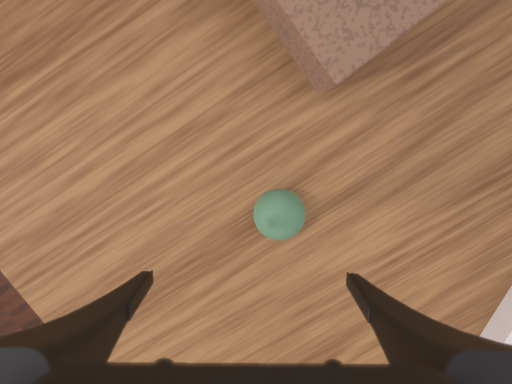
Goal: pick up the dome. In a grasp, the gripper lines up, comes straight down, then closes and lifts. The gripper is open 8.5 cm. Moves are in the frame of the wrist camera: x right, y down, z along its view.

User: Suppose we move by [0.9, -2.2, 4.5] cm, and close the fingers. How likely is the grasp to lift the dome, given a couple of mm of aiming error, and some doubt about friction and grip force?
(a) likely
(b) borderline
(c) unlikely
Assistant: c

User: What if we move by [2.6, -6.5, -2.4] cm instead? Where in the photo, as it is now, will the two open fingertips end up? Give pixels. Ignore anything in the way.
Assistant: [205, 117] and [432, 121]
